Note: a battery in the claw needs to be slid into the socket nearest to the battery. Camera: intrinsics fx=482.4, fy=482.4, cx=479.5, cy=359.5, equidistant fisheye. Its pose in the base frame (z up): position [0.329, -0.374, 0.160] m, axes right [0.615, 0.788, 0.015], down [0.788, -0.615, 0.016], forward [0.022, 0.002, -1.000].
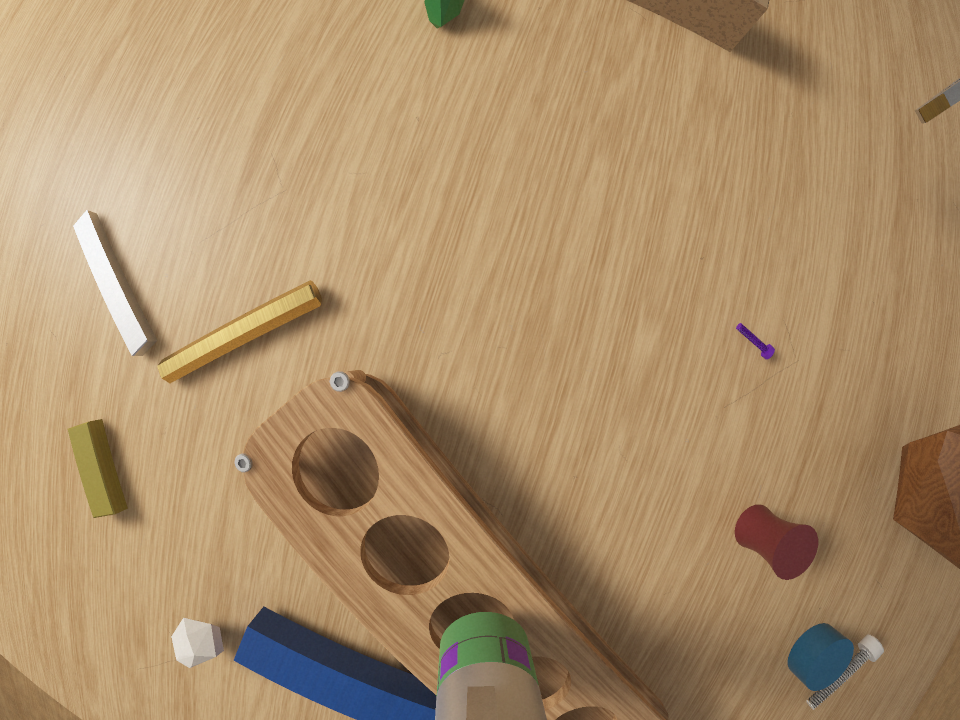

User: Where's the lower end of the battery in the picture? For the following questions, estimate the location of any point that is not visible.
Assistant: [484, 647]
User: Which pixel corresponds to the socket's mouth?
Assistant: [471, 628]
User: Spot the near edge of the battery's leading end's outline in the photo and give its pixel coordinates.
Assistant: [483, 611]
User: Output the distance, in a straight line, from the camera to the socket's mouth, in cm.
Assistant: 15.7 cm
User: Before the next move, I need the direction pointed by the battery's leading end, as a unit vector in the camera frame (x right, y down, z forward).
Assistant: [-0.04, -0.01, 1.00]
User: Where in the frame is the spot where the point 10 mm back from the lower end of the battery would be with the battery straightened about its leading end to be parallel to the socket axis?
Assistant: [485, 666]
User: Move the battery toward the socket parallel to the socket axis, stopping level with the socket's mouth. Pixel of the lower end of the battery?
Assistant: [483, 631]
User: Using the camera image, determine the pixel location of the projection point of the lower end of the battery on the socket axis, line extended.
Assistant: [471, 644]
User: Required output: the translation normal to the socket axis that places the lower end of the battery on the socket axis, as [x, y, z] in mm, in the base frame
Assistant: [-3.2, -2.1, 0.0]
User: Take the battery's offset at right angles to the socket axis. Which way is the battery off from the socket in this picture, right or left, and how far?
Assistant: Right, 3.6 mm
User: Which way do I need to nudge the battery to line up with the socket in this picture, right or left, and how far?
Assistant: Left, 3.6 mm
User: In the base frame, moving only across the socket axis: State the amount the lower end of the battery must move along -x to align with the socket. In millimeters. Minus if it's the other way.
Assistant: 3.2
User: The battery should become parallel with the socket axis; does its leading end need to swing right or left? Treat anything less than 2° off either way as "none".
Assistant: none
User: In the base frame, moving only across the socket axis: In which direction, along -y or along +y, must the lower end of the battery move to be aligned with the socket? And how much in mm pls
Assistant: 2.1 mm -y
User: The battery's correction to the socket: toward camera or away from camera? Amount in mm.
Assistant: Toward camera, 1.2 mm.
